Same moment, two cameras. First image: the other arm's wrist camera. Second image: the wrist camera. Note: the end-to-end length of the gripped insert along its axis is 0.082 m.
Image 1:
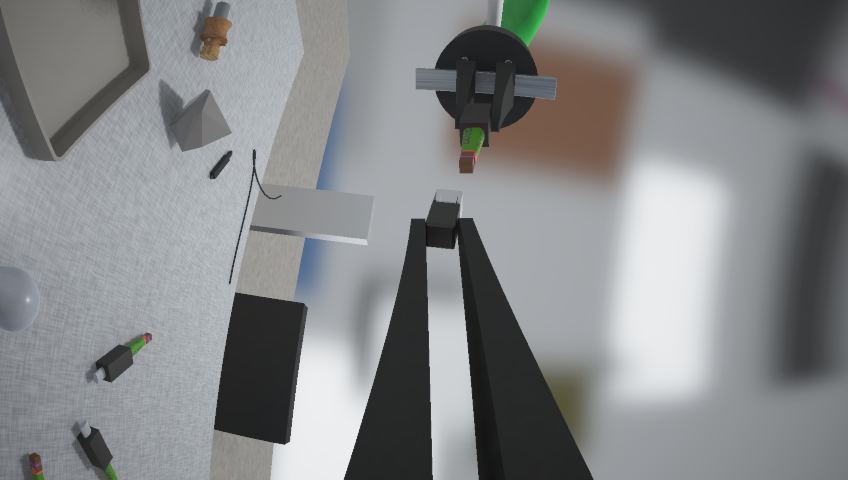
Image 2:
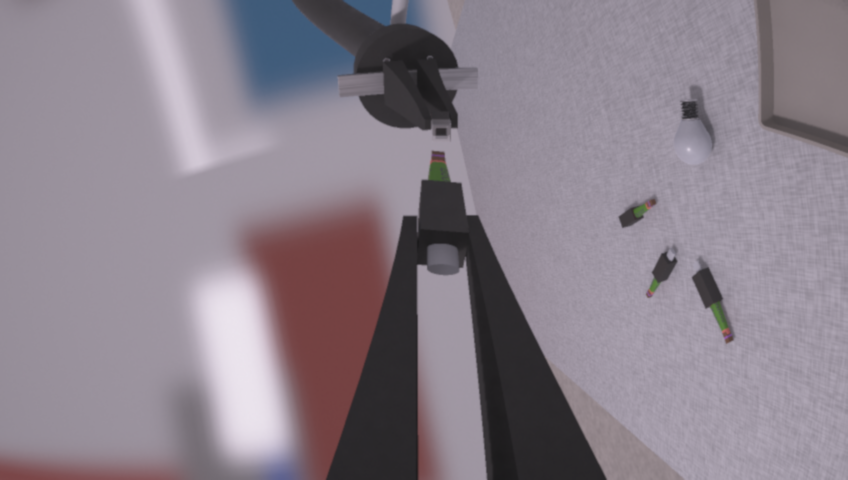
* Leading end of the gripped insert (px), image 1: (465, 167)
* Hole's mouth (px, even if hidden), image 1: (449, 201)
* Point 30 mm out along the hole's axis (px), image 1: (458, 167)
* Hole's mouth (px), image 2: (441, 133)
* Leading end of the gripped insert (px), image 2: (437, 156)
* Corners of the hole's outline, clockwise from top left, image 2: (435, 128), (447, 128), (447, 139), (435, 139)
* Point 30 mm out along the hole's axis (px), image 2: (444, 156)
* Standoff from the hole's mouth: 29.9 mm
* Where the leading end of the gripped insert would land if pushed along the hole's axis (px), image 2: (435, 133)
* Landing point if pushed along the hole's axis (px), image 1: (457, 201)

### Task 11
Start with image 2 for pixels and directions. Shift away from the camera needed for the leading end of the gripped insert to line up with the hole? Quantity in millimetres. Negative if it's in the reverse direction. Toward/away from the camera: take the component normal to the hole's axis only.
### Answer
0.3

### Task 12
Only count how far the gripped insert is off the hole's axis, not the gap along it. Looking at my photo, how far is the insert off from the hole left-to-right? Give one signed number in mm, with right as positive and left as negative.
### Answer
-3.1 mm

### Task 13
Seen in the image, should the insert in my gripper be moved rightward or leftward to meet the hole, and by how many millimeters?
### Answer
Rightward, 3.1 mm

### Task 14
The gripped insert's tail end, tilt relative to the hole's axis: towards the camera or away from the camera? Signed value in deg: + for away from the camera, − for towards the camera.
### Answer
-1
